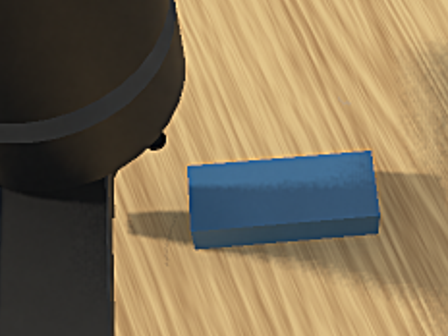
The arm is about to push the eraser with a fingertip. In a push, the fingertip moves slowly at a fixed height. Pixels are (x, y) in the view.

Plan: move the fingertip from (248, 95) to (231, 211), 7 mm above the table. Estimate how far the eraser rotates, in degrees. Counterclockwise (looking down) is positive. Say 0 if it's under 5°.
31

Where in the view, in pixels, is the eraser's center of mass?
(283, 200)

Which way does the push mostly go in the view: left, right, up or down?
down
